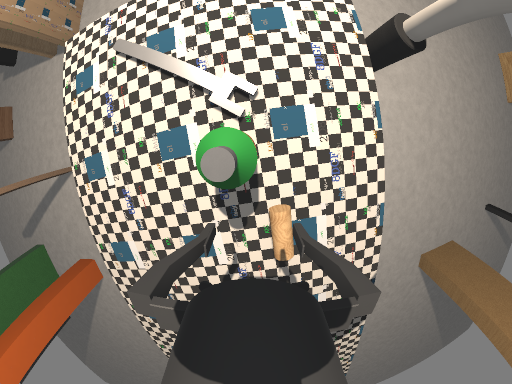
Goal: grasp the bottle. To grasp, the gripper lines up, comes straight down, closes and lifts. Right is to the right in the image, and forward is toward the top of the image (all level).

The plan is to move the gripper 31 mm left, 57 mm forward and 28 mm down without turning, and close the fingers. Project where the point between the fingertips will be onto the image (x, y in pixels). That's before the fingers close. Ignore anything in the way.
(218, 155)

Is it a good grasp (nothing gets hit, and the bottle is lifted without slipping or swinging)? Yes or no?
Yes
